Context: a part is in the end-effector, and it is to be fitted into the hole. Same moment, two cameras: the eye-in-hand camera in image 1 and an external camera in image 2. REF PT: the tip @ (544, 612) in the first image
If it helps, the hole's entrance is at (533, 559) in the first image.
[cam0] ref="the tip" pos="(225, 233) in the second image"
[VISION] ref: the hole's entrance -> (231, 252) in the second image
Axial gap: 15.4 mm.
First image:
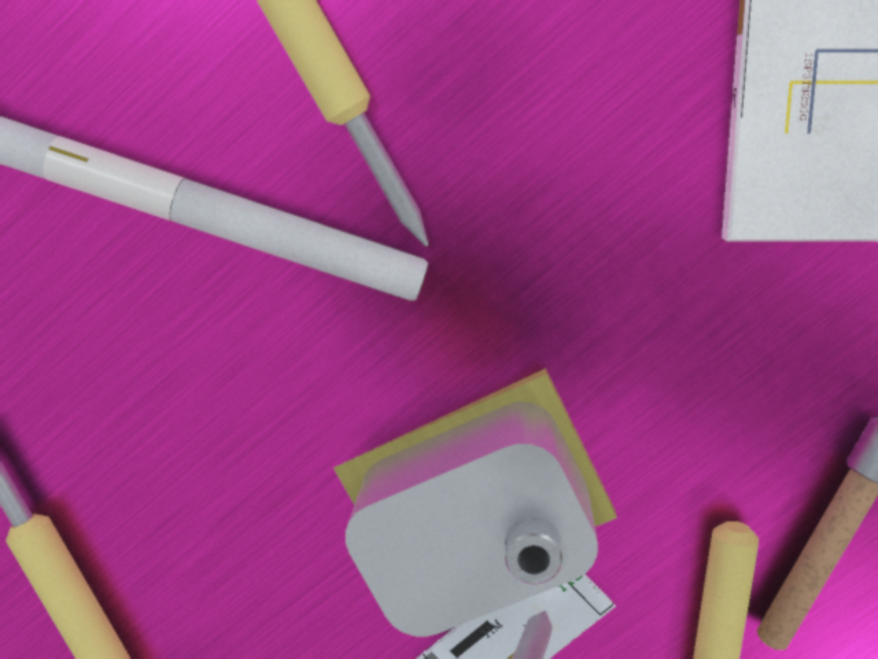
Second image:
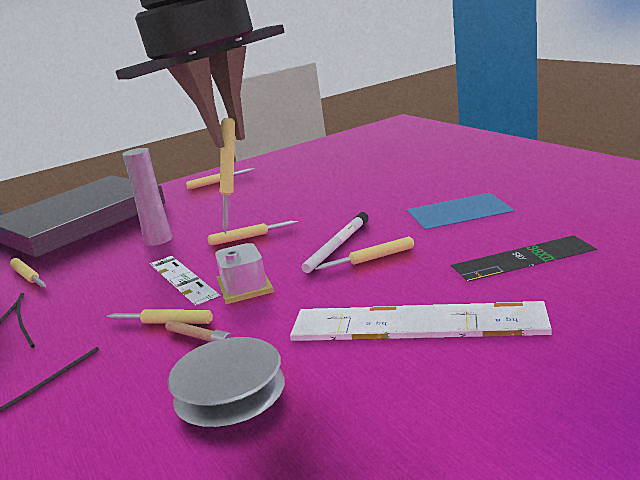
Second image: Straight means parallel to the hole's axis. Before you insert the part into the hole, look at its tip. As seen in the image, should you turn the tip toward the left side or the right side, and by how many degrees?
The right side, 13 degrees
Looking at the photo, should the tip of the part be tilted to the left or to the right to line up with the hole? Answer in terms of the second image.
To the right.
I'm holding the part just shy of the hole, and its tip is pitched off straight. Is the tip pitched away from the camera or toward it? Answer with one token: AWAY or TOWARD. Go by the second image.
TOWARD
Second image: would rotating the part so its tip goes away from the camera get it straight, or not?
yes
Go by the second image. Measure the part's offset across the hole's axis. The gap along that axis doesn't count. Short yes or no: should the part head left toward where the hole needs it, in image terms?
No
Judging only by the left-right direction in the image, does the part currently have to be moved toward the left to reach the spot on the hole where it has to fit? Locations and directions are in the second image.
No
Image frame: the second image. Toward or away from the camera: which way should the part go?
Away from the camera
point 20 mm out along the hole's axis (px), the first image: (536, 621)
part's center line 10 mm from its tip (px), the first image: (536, 636)
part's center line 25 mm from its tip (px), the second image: (226, 199)
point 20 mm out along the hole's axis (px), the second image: (226, 227)
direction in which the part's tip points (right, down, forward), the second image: [-0.05, 0.98, 0.20]
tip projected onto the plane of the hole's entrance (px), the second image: (229, 253)
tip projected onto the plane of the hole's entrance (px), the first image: (542, 565)
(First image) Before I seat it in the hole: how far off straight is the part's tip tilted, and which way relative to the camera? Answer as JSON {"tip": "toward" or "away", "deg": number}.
{"tip": "away", "deg": 11}
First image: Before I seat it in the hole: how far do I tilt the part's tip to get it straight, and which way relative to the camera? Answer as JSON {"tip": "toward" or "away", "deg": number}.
{"tip": "toward", "deg": 11}
